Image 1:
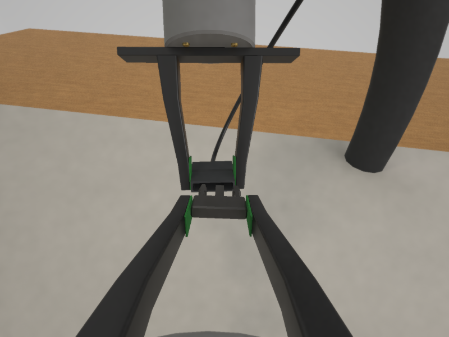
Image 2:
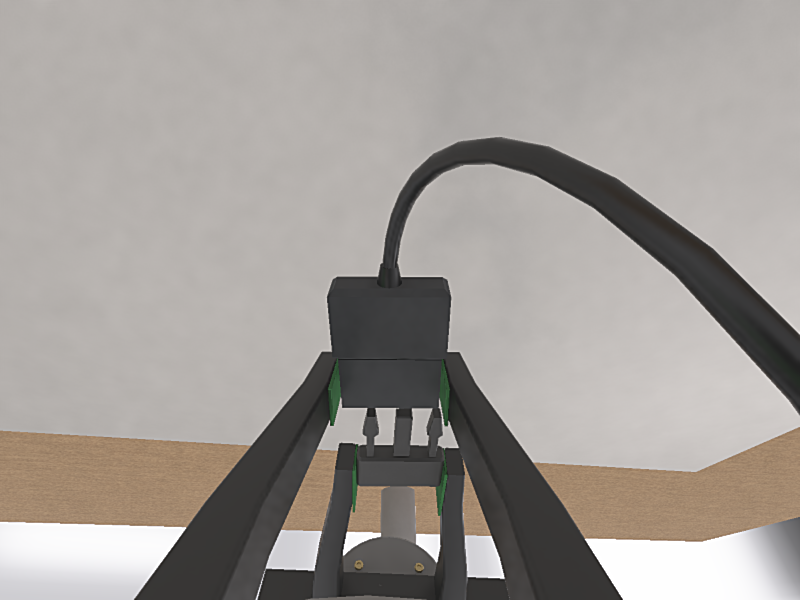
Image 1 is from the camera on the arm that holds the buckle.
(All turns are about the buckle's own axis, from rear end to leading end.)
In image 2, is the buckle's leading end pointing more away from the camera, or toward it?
toward
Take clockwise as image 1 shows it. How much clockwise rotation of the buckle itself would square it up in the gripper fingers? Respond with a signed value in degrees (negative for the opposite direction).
-3
